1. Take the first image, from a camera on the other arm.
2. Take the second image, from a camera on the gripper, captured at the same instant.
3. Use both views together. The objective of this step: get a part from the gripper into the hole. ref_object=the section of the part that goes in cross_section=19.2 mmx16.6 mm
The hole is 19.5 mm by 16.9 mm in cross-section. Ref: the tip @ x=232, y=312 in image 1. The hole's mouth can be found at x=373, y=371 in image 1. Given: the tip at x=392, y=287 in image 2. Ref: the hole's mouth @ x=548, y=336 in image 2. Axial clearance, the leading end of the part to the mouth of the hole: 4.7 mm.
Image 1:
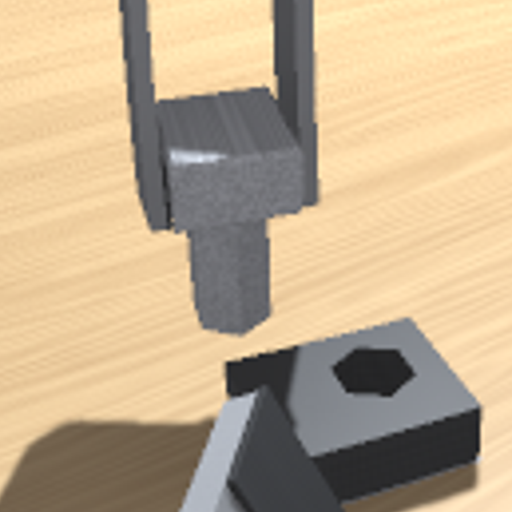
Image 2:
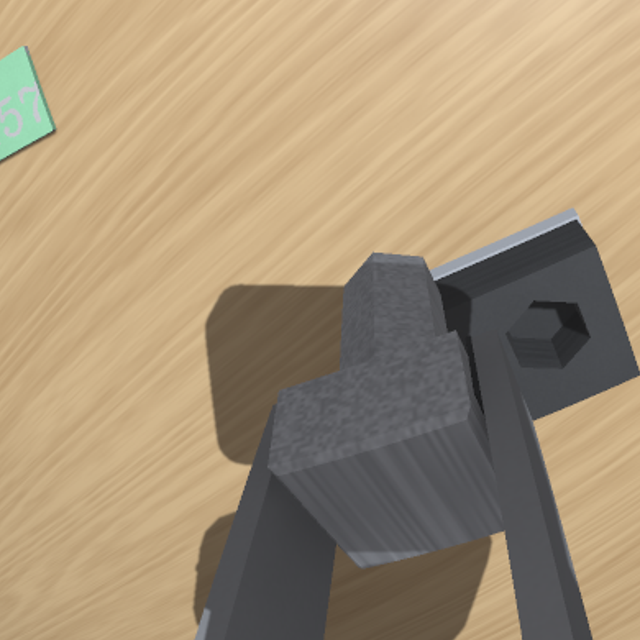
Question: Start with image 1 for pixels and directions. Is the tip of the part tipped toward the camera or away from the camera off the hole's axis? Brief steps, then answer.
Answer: If it were straight, the part would be seen about 55° from end-on
It's seen about 47° from end-on
Its tail end leans 55 - 47 = 8° toward the camera, so its tip points away from the camera
So: Away
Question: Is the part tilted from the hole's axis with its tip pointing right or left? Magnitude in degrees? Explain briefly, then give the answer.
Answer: Tip at x=232, y=312
50 mm back along its center line: x=222, y=134
If it were straight, that would be at x=216, y=118
The difference has a component of 7.9 px right
At about 4.72 px/mm, that's 7.9 / 4.72 = 1.7 mm
Its tail end leans asin(1.7 / 50) = 2° that way, so its tip points left
So: Left, 2 degrees
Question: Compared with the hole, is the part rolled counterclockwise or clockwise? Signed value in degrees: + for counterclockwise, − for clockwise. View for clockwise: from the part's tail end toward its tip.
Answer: -3
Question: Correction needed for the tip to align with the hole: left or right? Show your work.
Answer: Tip at x=232, y=312, hole at x=373, y=371
Gap along the axis ≈ 4.7 mm
Pushed straight in, it lands at x=233, y=328
Its miss has a component of 136.5 px left
Scale that way ≈ 4.32 px/mm
Offset = 136.5 / 4.32 = 31.6 mm
So: Right
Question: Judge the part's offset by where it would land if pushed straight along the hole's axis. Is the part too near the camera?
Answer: No
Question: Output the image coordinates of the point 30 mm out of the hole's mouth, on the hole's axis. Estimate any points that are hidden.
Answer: x=371, y=259
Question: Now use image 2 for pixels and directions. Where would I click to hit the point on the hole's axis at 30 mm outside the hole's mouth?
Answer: x=582, y=419
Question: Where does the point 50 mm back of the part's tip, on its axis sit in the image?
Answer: x=406, y=490
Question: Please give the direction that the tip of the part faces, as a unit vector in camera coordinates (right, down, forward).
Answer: [-0.07, -0.45, 0.89]
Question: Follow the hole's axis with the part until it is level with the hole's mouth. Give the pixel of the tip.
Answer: x=392, y=277
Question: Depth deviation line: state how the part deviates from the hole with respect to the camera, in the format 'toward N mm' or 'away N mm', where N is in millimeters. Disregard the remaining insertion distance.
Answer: toward 21.8 mm
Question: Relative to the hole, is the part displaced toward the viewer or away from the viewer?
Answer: Toward the viewer
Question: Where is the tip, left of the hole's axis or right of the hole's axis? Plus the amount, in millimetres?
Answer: Left, 29.6 mm
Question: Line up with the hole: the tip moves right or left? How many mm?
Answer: Right, 29.6 mm
